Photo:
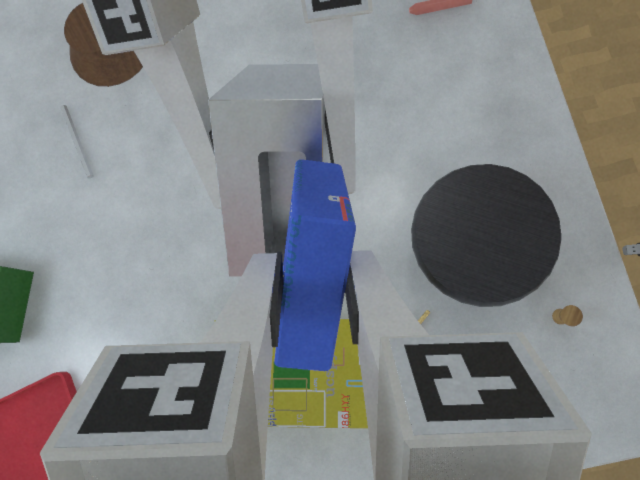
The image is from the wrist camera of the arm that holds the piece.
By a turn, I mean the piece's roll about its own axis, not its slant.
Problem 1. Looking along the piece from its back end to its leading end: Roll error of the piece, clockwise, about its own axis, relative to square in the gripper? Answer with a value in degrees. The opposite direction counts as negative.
9

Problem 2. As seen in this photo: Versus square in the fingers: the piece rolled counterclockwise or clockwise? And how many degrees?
9° clockwise

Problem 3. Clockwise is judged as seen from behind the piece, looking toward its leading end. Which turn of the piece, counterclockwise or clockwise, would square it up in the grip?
Counterclockwise

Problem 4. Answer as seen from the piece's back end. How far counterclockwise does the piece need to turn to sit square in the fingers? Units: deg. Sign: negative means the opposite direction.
9
